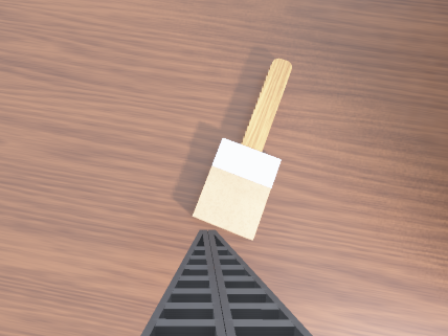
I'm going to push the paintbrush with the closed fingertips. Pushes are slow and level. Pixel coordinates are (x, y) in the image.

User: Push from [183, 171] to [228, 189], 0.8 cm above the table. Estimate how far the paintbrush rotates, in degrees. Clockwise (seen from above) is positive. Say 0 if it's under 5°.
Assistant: -16
